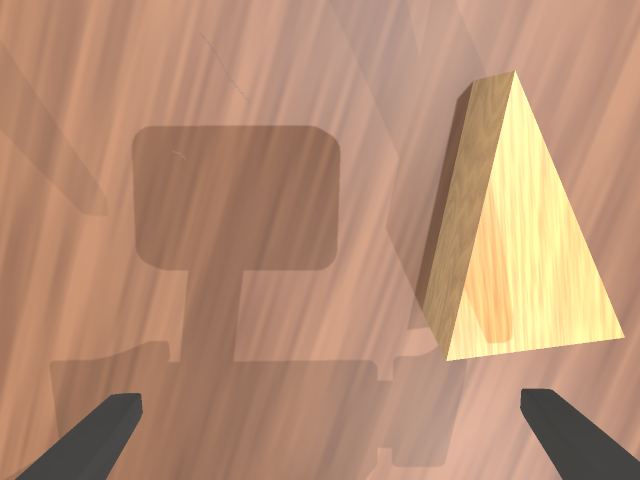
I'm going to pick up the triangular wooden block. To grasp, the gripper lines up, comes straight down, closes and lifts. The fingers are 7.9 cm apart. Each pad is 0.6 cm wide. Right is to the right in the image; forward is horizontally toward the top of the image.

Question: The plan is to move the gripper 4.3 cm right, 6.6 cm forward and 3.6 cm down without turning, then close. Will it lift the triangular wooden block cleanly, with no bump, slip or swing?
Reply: Yes
